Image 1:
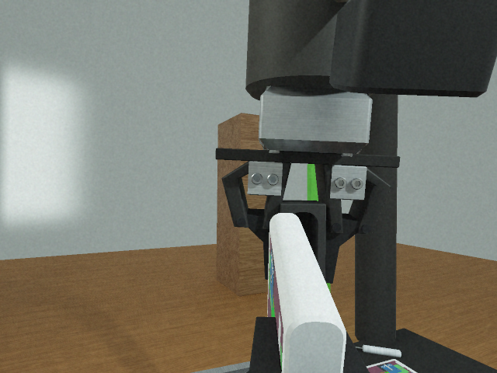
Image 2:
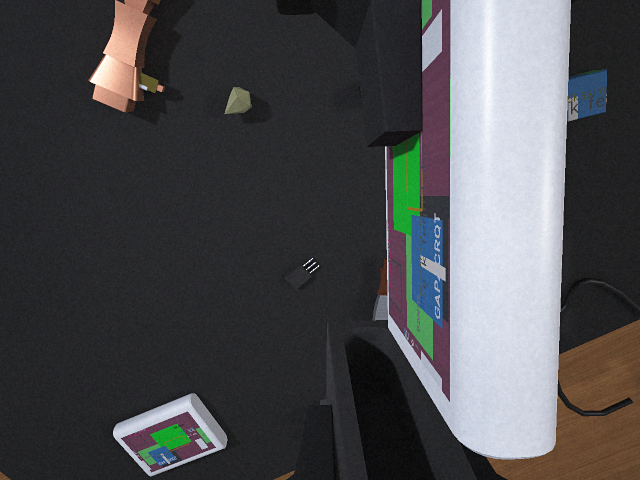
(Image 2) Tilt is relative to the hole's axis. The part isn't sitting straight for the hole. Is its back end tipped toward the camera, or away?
Away
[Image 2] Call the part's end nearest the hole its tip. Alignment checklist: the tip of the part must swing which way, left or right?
left
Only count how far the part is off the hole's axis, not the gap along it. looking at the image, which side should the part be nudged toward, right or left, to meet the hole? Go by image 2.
left
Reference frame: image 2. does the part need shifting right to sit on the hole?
no
